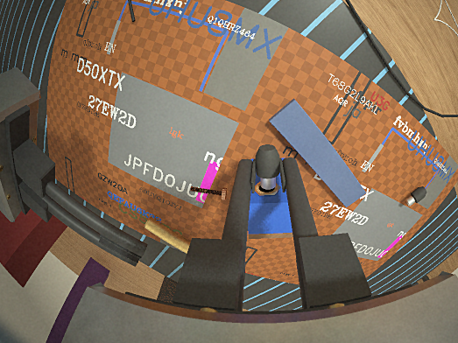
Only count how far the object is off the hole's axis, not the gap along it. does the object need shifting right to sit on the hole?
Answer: no

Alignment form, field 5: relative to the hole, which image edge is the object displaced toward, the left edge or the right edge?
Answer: Right edge
